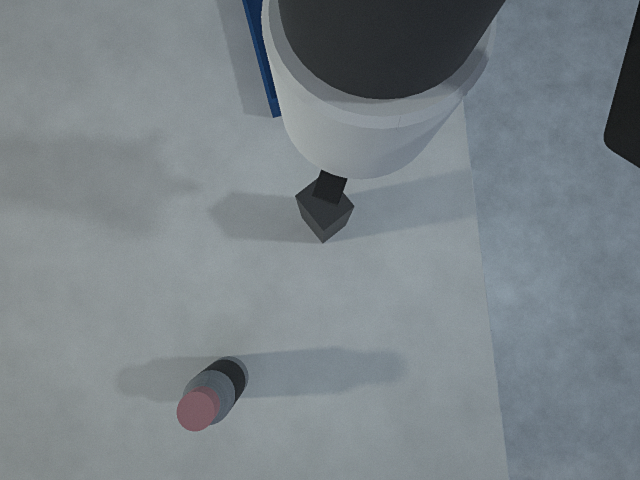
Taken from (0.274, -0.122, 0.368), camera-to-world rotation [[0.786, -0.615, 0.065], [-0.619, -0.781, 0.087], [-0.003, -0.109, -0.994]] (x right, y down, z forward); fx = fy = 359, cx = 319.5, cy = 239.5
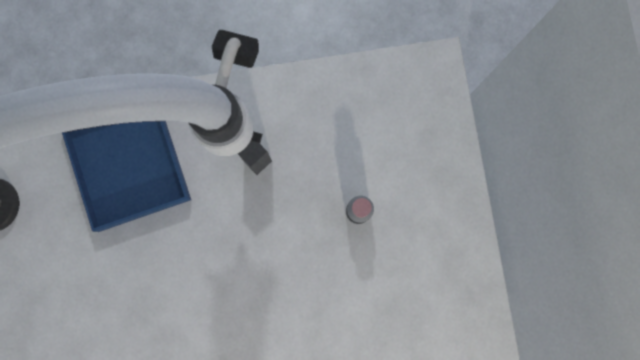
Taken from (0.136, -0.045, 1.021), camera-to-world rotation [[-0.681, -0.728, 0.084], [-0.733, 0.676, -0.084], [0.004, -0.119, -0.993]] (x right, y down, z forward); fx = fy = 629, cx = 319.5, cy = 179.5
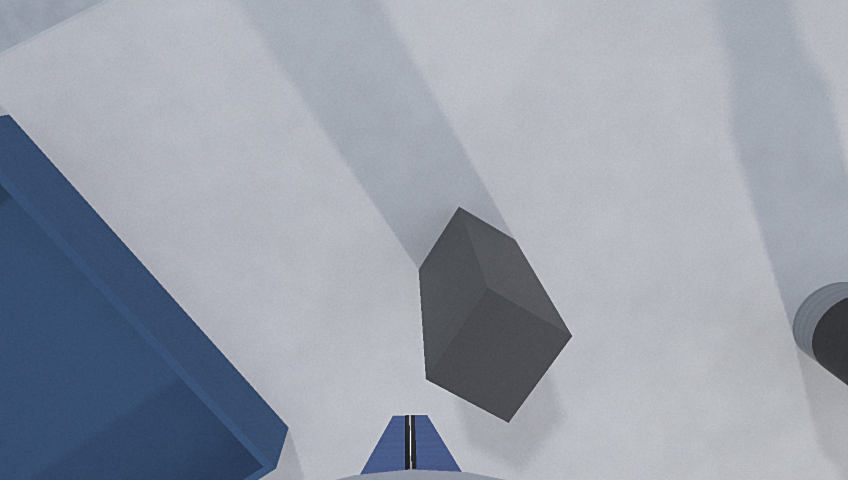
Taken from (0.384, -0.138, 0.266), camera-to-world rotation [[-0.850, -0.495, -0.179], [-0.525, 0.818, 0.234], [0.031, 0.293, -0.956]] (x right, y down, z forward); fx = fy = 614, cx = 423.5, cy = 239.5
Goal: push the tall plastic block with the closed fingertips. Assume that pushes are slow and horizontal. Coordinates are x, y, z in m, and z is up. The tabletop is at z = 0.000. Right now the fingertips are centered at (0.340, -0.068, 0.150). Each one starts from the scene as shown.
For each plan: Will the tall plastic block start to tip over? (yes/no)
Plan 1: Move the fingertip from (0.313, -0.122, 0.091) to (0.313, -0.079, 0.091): yes
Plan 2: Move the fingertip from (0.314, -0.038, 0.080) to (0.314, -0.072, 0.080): yes
